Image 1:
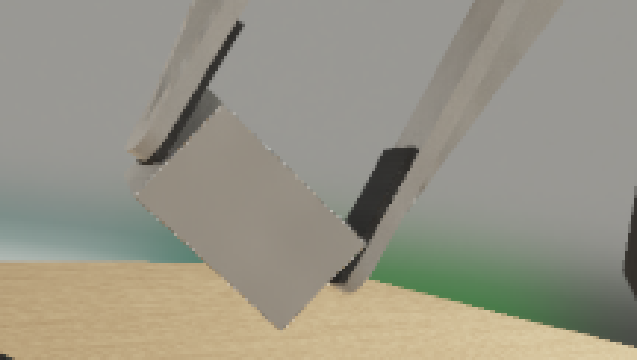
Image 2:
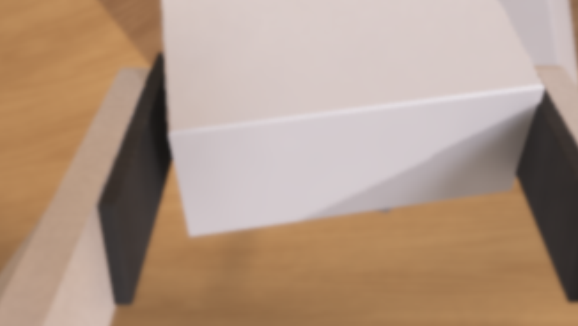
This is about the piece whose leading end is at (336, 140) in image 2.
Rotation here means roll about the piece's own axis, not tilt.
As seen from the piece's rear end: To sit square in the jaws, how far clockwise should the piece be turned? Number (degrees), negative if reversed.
10

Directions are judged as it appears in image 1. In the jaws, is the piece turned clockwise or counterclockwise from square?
clockwise

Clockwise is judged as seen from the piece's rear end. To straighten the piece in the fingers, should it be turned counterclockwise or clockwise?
clockwise

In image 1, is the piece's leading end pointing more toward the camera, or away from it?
toward

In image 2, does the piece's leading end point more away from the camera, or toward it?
away

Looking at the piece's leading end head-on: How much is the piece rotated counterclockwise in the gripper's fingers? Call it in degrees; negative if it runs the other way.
-10
